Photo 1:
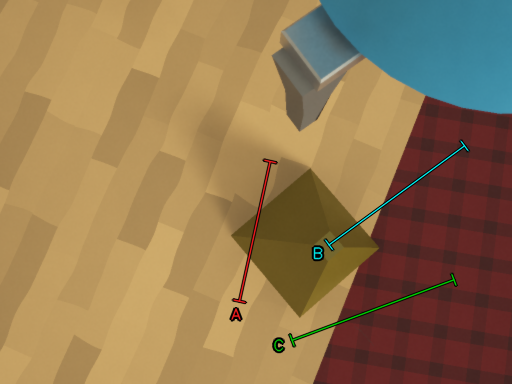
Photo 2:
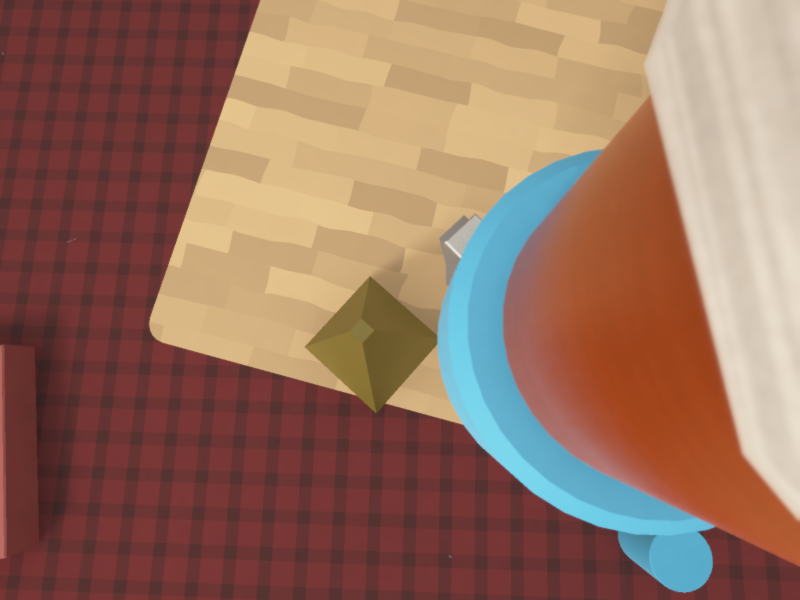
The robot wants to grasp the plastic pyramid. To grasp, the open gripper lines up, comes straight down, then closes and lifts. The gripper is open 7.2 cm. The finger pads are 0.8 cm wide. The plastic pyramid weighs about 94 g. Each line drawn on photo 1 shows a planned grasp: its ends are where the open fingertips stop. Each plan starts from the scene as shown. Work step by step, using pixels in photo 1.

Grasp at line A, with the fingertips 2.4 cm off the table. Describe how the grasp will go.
Open fingertips: [239, 301] and [270, 161]
Way in: clear.
The fingers overlap it by 1.1 cm from their tips.
They meet a corner or a slope.
That's too steep for friction to hold.
Answer: It slips out as the fingers close.

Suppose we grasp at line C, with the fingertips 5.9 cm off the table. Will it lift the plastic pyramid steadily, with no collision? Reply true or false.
Open fingertips: [292, 340] and [453, 279]
Way in: clear.
Between the pads: nothing. They close 1.6 cm to the side of it.
Answer: false
